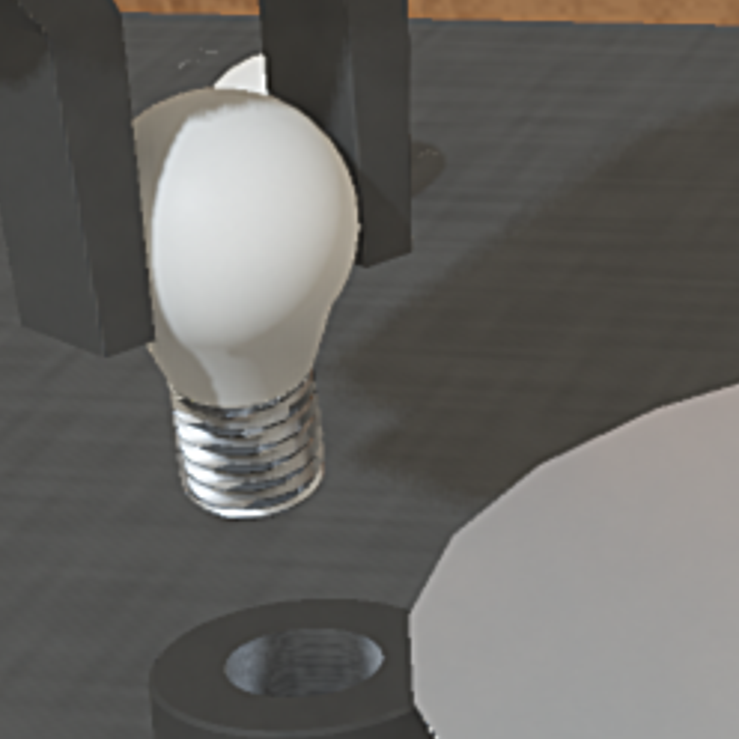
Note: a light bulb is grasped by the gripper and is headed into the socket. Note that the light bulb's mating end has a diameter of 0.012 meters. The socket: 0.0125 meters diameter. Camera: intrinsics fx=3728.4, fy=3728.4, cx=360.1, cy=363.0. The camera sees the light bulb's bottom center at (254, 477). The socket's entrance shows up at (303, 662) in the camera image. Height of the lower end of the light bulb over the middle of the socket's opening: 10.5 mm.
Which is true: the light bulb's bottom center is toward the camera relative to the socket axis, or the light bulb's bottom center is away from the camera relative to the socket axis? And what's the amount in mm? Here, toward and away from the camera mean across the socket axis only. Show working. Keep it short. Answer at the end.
Bottom at (254, 477), socket at (303, 662)
Gap along the axis ≈ 10.5 mm
Pushed straight in, it lands at (264, 594)
Its miss has a component of 71.1 px away from the camera
Scale that way ≈ 5.2 px/mm
Offset = 71.1 / 5.2 = 13.7 mm
So: 13.7 mm away

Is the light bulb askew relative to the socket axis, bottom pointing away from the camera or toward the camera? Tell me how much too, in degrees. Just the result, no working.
16° away

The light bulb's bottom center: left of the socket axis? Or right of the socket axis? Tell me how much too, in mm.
2.6 mm left
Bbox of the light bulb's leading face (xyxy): [184, 433, 324, 522]
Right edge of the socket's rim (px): (382, 654)
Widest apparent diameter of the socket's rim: 157 px
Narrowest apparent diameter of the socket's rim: 67 px
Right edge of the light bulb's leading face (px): (324, 469)
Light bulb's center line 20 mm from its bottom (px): (229, 278)
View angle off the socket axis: 65°
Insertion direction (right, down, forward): [0.08, 0.93, 0.36]
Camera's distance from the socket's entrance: 29.6 cm
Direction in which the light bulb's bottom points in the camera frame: [0.08, 0.79, 0.60]
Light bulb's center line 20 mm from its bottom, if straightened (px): (232, 246)
